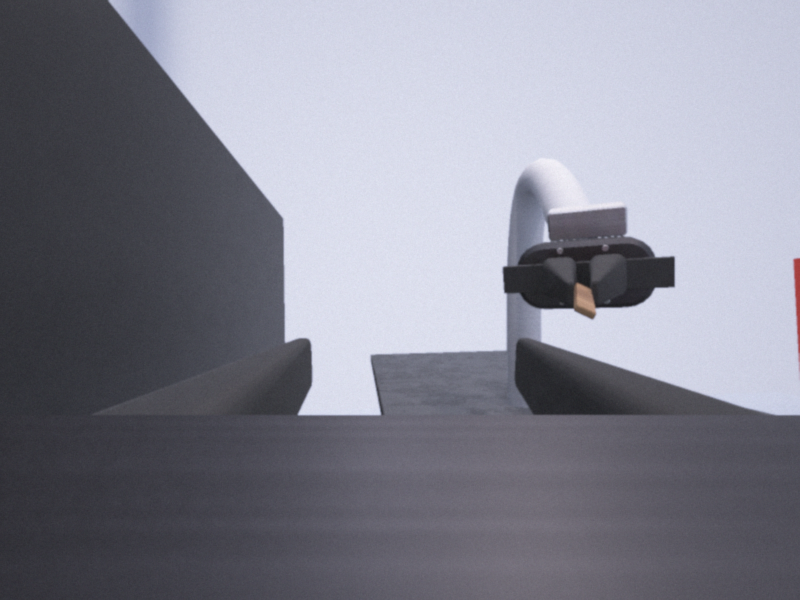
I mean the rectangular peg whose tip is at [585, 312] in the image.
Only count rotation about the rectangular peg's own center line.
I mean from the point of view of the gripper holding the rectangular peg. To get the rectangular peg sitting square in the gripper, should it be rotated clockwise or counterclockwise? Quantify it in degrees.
clockwise, 29 degrees
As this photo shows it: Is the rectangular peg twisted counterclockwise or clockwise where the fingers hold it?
clockwise
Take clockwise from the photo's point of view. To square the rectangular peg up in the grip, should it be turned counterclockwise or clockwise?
counterclockwise
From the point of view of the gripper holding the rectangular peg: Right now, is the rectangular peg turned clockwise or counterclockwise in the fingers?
counterclockwise
